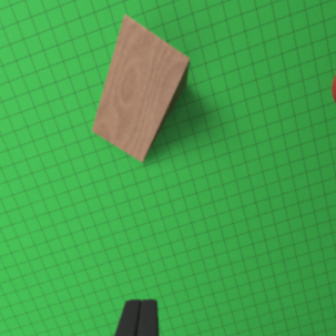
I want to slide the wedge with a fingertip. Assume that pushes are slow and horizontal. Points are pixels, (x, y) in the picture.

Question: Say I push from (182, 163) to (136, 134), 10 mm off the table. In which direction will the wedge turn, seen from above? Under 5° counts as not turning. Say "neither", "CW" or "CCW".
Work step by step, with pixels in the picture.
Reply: In the picture, it goes mostly left.
The center of mass is at (143, 89).
The push's line passes below the center of mass.
Pushing left, below the center of mass, turns it clockwise.
Answer: CW
